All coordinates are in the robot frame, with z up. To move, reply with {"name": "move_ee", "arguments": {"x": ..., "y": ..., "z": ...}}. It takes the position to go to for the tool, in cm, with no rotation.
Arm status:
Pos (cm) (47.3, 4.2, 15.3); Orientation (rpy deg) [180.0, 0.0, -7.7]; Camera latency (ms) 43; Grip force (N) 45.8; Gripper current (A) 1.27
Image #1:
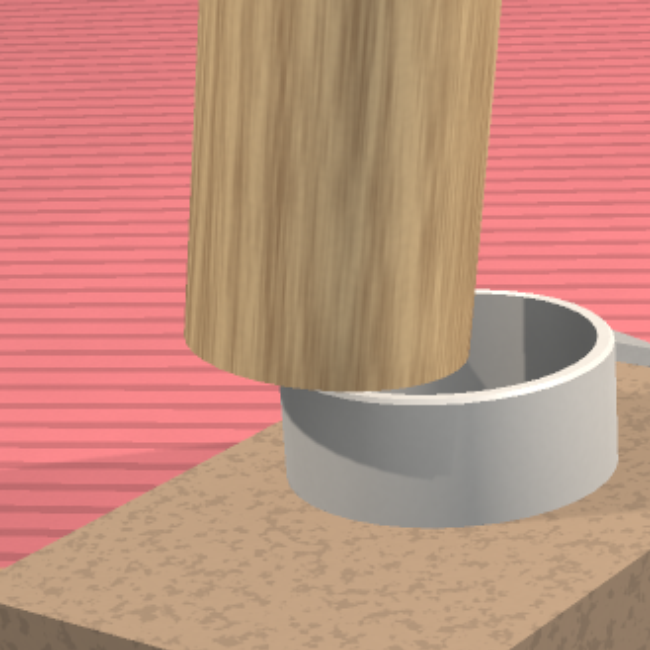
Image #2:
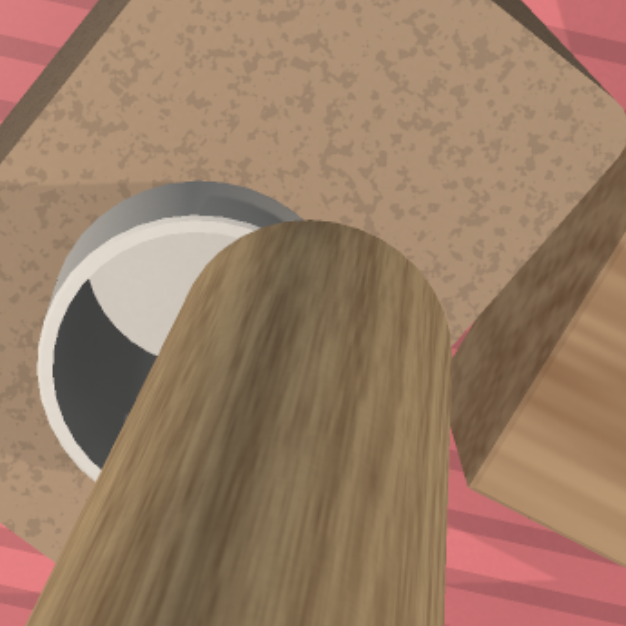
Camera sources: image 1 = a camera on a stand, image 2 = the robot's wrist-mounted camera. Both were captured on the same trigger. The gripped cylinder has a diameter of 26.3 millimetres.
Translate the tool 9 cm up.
{"name": "move_ee", "arguments": {"x": 47.3, "y": 4.2, "z": 24.3}}
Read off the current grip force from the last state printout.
45.8 N
